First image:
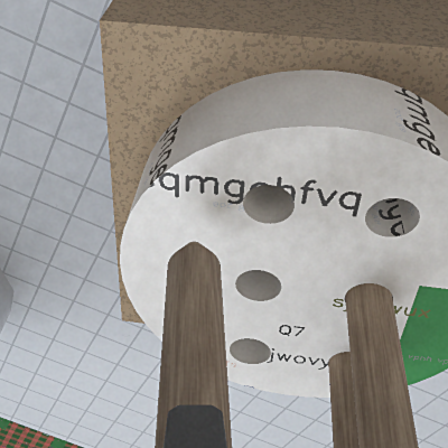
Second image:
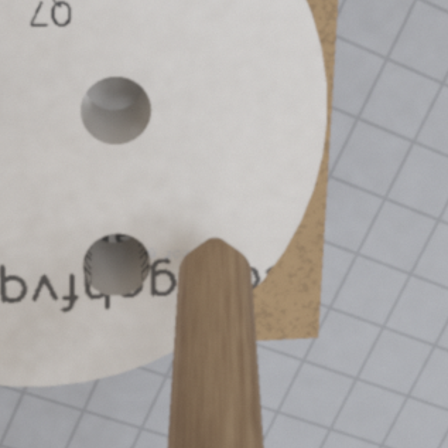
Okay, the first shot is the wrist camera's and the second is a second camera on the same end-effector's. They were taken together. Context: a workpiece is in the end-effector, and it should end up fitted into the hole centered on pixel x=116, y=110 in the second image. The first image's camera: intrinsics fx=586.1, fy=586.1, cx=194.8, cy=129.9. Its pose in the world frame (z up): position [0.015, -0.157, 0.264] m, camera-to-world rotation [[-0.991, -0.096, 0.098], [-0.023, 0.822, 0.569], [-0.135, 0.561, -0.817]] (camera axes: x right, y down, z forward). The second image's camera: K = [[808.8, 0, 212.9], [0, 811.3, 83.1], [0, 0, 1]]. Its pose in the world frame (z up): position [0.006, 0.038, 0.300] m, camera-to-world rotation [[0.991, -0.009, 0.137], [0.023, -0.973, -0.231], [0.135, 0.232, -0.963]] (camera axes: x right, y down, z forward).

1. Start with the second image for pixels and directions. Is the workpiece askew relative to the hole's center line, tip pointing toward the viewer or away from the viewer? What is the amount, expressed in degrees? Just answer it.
Toward, 9°
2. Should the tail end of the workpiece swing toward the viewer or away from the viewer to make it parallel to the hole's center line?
Toward
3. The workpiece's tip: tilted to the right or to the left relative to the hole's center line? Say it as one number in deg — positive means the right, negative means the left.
10
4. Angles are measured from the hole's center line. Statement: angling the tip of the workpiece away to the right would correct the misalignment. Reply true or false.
false
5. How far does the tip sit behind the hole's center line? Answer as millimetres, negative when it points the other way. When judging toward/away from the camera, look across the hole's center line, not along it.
30.0
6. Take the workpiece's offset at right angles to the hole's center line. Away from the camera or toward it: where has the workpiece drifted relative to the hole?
Away from it
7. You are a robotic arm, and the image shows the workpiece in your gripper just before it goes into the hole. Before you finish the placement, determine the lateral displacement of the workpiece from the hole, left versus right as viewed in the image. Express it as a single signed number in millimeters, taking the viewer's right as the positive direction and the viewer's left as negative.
+13.9 mm
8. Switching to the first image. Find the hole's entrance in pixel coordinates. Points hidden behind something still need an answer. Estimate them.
[258, 285]
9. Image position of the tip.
[194, 249]
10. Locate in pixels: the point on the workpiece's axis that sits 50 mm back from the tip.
[193, 391]
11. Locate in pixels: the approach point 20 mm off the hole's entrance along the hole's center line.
[255, 338]
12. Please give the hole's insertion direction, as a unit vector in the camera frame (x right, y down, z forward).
[0.13, -0.56, 0.82]
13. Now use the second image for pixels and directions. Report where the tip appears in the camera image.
[215, 248]
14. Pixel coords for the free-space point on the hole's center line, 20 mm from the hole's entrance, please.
[118, 139]
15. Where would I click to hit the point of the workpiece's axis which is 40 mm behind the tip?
[215, 394]
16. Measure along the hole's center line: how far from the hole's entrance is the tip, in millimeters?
12.4 mm
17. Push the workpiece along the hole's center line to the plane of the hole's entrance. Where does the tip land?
[207, 224]
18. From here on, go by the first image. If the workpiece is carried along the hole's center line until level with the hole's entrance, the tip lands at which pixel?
[199, 219]
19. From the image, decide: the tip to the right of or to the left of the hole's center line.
Left
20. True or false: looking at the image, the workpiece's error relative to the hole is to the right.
False
